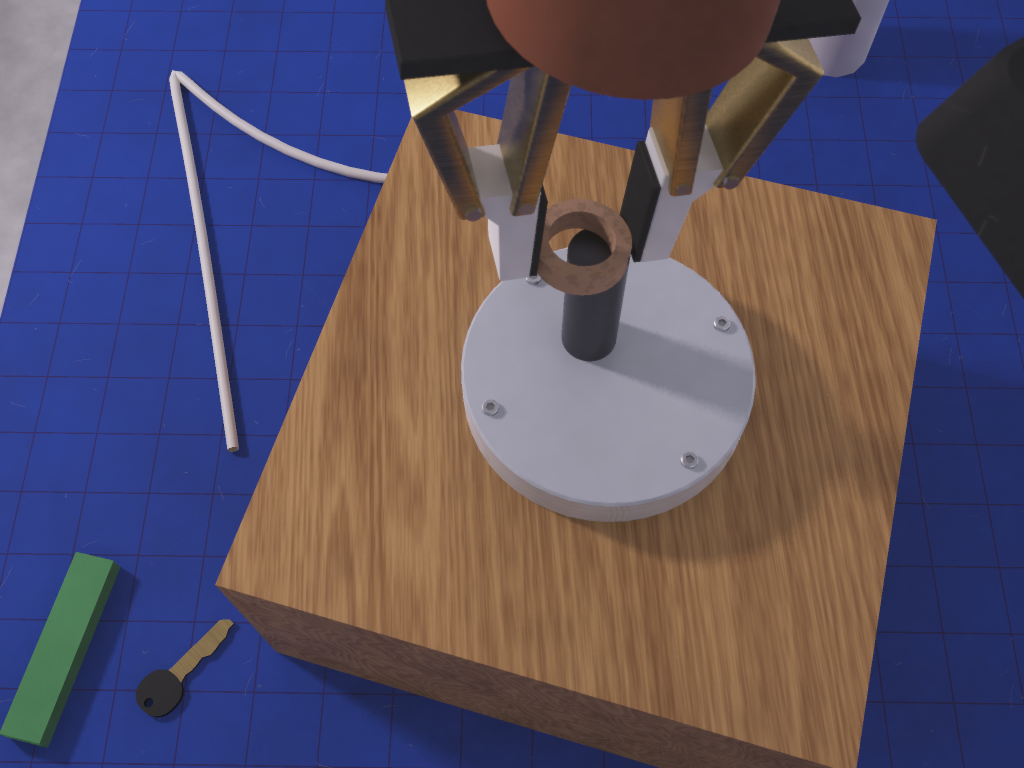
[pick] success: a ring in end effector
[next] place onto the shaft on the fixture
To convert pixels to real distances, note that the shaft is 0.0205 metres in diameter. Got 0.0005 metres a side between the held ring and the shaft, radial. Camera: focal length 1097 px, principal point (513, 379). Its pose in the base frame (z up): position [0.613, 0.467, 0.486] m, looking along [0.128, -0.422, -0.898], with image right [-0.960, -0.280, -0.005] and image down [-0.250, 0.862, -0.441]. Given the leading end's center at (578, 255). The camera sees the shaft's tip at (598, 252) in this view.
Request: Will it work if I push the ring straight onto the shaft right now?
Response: Not yet. Swing the ring's rear end 3.7 degrees left and 4.3 degrees closer to the camera, pivoting on its leading end. Shift the ring 6 mm right and 3 mm farther from the camera. Then guide it straight on.
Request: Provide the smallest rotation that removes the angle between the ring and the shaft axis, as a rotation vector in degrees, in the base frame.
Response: [-5, 3, 0]
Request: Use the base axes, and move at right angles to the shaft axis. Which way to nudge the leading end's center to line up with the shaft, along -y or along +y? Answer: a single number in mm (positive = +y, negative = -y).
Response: -4
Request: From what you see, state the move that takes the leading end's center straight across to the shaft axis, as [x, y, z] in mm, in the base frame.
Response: [-5.9, -3.7, 0.0]
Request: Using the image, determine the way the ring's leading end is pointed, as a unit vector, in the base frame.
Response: [0.05, 0.08, -1.00]
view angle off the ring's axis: 37.1 degrees
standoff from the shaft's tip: 2 mm
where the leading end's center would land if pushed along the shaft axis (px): (578, 257)
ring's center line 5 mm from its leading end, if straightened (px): (579, 246)
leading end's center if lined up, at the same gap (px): (599, 249)
